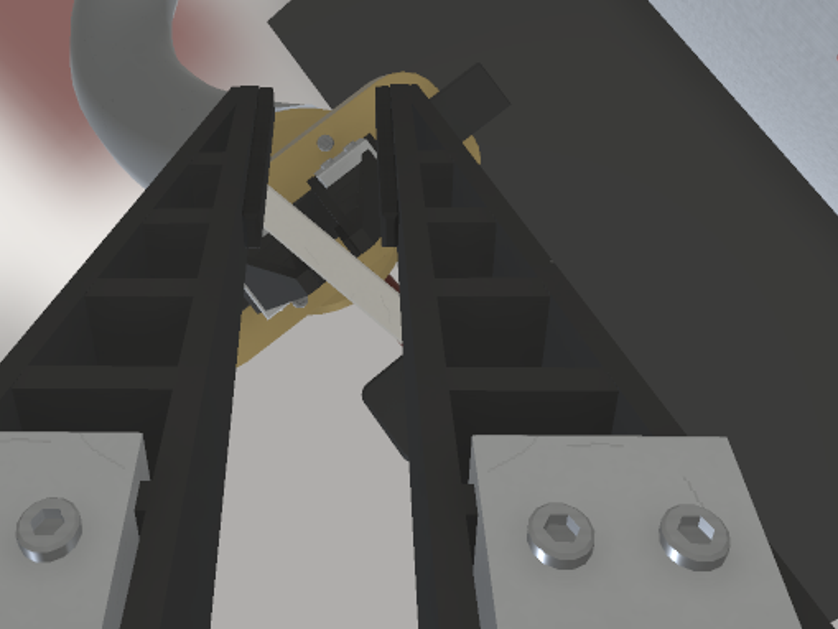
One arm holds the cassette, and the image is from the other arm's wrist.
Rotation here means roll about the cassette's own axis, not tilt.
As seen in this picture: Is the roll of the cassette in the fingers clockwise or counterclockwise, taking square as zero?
counterclockwise
